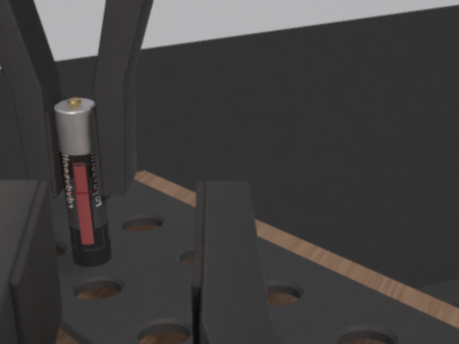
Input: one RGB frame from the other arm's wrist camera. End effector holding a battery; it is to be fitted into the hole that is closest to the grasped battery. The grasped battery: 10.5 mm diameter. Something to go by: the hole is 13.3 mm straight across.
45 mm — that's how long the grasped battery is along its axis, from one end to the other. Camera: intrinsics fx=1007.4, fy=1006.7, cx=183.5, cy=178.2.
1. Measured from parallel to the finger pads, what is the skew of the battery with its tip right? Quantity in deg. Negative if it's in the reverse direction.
-1
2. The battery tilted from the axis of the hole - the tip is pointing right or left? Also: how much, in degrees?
1° right
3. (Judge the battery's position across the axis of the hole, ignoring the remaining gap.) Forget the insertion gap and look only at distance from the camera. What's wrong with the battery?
Too close to the camera.
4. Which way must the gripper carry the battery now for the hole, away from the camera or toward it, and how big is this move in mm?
Away from the camera, 1.7 mm.
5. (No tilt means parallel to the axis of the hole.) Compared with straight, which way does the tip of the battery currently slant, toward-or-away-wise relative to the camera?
Away from the camera
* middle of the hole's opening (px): [97, 287]
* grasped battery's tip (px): [92, 258]
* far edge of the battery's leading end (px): [91, 250]
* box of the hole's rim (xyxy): [72, 277, 121, 297]
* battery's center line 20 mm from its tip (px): [84, 191]
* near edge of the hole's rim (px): [98, 297]
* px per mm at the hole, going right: 3.7
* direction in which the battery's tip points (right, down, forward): [0.07, 0.91, 0.41]
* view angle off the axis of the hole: 66°
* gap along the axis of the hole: 9.3 mm
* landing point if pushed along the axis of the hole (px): [95, 290]
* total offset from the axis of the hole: 1.8 mm
